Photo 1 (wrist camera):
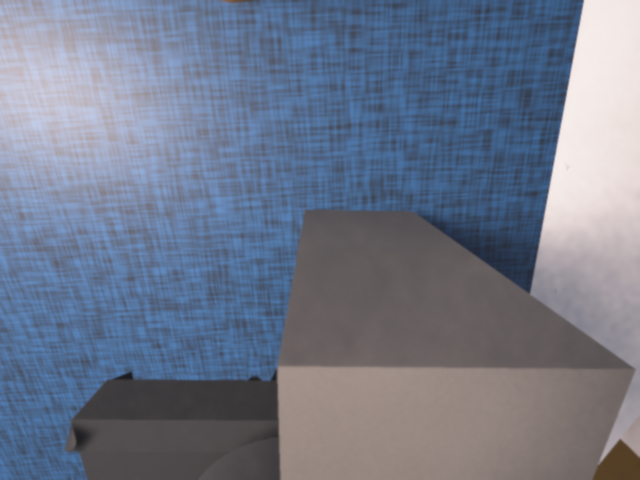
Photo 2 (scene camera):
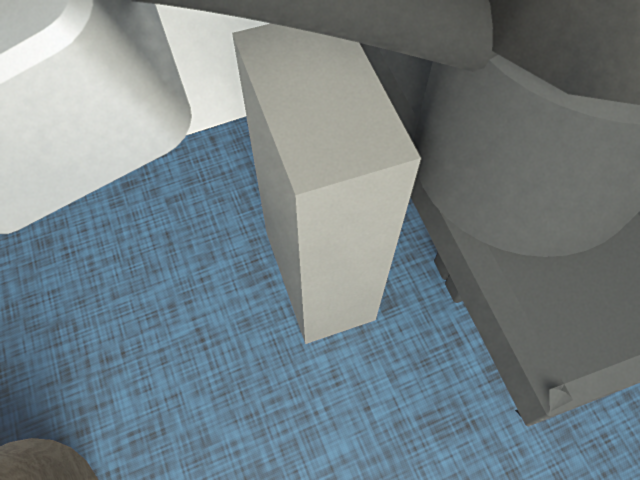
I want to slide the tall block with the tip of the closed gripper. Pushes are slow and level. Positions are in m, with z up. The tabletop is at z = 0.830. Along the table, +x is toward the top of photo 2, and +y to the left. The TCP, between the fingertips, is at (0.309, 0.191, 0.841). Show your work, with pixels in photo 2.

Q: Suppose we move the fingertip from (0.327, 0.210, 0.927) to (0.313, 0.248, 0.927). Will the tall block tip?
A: Center of mass: (319, 207)
Path: (452, 89) to (316, 129)
The push is 0.097 m up, and the edge of the base is 0.015 m past the center of mass.
Tipping takes table friction over about 0.2, and most tables have more.
Answer: Yes
